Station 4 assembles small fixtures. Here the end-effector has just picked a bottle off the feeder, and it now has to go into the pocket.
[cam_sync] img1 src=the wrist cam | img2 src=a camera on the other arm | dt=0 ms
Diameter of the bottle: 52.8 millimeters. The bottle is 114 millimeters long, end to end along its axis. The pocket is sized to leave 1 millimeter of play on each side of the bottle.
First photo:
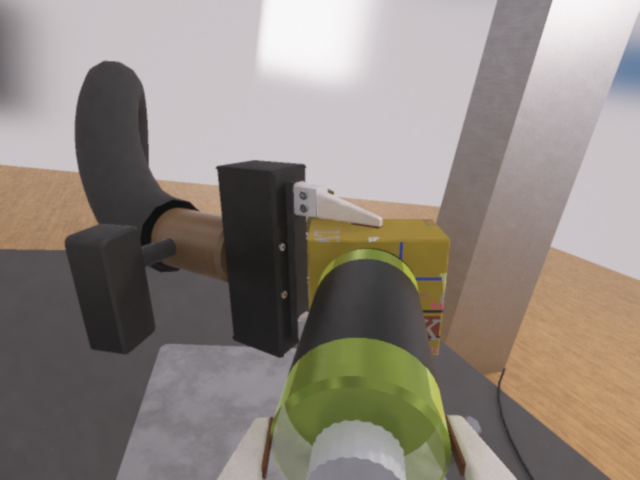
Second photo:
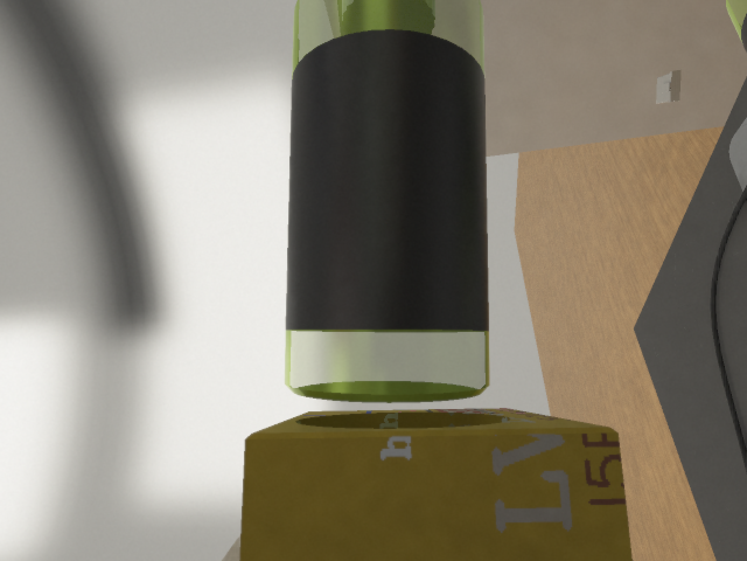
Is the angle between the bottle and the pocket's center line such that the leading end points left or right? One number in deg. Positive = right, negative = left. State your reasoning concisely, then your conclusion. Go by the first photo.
Leading end at (367, 294)
50 mm back along its center line: (364, 349)
If it were straight, that would be at (376, 348)
The difference has a component of 12.6 px left
At about 2.44 px/mm, that's 12.6 / 2.44 = 5.2 mm
Its tail end leans asin(5.2 / 50) = 6° that way, so its leading end points right
Final answer: +6
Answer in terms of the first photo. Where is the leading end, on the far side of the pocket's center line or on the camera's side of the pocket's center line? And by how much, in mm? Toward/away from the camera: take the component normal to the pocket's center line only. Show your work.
The first photo: leading end at (367, 294), pocket at (367, 294)
The second photo: leading end at (386, 389), pocket at (402, 418)
Let g be the gap along the axis, d the offset away from the first photo's camera, and s the offset to the right in the first photo
s ≈ 0.0 mm
In the first photo it looks -0.2 mm out along the axis: 0.45 g + 0.89 d = -0.2
In the second photo it looks 7.4 mm out along the axis: 1.0 g + 0.02 d + 0.07 s = 7.4
Solving: g = 7.5 mm, d = -4.0 mm
Final answer: Camera's side, 4.0 mm
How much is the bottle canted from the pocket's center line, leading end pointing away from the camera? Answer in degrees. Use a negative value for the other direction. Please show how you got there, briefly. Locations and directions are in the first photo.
Leading end at (367, 294)
50 mm back along its center line: (364, 349)
If it were straight, that would be at (376, 348)
The difference has a component of 0.1 px away from the camera
At about 2.09 px/mm, that's 0.1 / 2.09 = 0.0 mm
Its tail end leans asin(0.0 / 50) = 0° that way
Final answer: 0
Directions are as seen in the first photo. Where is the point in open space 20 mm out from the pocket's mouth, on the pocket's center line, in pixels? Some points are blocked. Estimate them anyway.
(370, 312)
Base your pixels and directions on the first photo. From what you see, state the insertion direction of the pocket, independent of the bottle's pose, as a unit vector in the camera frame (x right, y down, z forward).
[0.02, -0.34, 0.94]
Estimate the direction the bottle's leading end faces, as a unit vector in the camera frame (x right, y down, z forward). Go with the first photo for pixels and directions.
[0.12, -0.36, 0.93]
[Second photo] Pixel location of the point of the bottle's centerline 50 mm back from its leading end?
(387, 203)
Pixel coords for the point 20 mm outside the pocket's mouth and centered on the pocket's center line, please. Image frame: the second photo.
(400, 341)
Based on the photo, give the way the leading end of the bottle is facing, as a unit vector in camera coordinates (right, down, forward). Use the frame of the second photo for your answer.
[0.00, 1.00, -0.09]
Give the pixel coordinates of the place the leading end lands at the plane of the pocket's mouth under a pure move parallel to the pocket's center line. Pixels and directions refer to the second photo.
(387, 419)
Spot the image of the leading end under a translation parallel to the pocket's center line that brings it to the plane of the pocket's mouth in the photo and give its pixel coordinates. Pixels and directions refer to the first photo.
(366, 288)
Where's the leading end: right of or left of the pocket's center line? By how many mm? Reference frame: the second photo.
Left, 3.8 mm
